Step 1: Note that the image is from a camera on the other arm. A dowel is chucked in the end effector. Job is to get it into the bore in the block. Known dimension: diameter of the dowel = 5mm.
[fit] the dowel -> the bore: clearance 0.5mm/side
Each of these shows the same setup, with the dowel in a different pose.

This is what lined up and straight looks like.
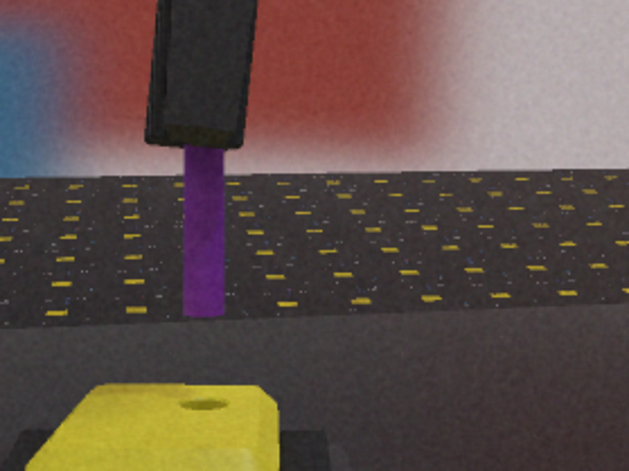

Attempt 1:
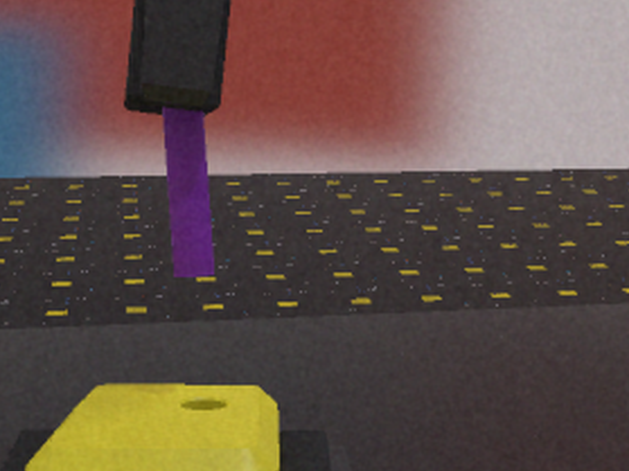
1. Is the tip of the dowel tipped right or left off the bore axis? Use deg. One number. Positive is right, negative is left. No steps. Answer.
4
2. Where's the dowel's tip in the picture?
[194, 275]

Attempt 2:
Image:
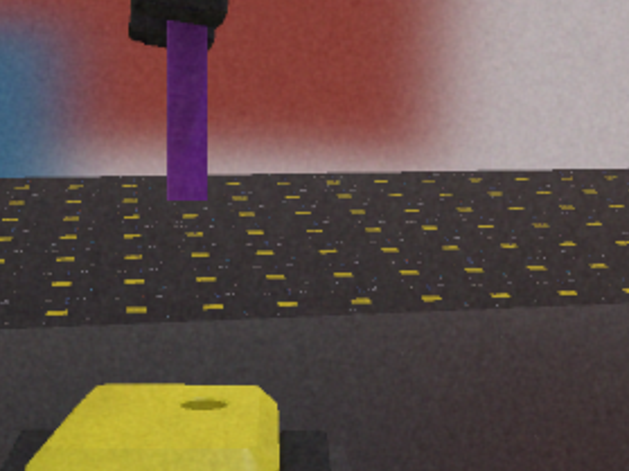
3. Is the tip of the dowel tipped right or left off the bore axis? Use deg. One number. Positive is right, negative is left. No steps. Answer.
0
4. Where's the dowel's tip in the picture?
[187, 200]

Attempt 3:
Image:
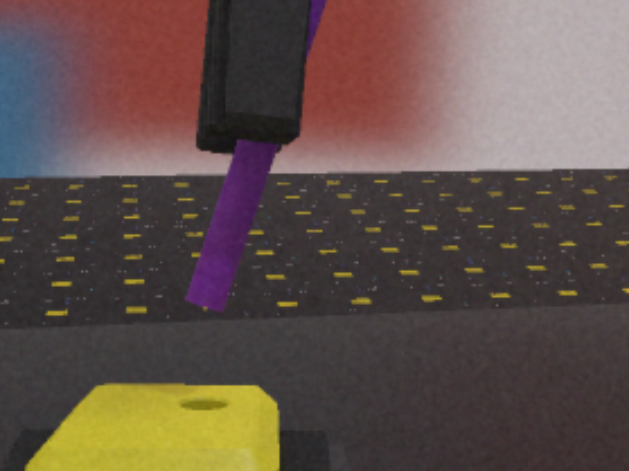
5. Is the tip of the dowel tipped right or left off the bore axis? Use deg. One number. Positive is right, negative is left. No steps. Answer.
-18
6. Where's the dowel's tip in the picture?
[204, 305]

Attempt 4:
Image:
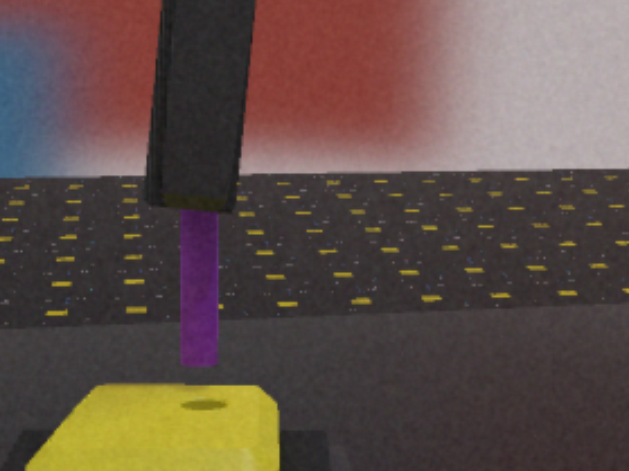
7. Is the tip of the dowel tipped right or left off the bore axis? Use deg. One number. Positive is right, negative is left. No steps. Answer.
0
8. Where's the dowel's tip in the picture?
[199, 362]

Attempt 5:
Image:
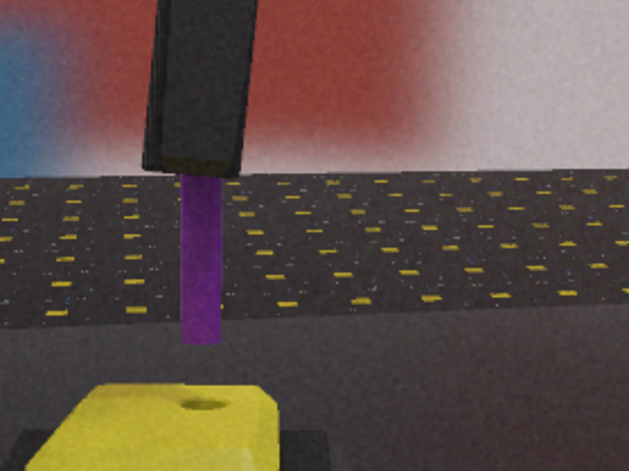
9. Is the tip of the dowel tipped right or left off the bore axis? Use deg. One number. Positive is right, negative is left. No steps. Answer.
0
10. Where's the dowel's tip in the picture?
[201, 341]

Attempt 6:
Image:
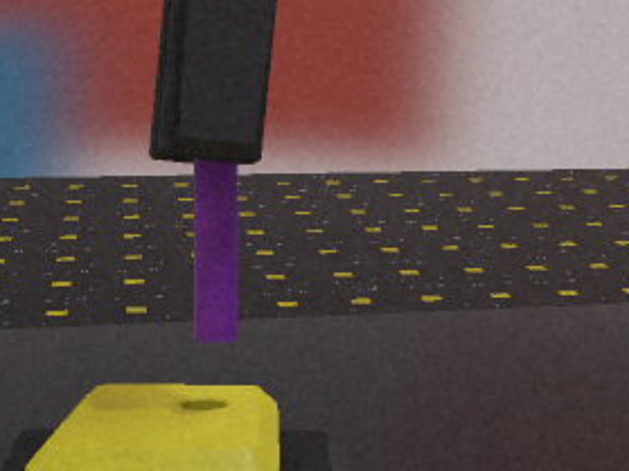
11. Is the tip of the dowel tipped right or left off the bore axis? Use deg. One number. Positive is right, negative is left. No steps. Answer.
0
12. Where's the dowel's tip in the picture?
[215, 338]

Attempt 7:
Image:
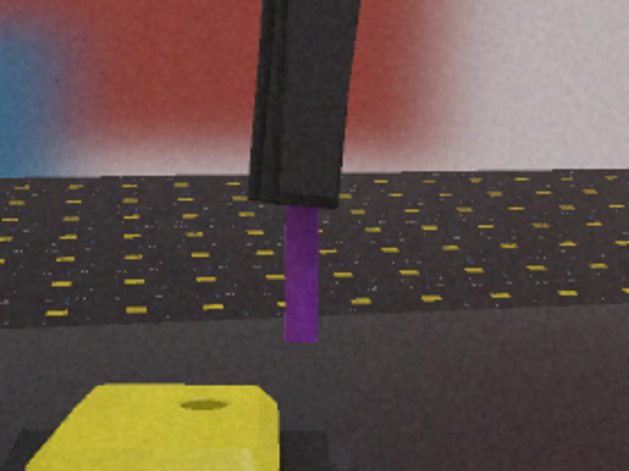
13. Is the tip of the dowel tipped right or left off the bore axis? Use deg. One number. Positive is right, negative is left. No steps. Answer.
-1
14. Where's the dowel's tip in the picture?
[300, 341]
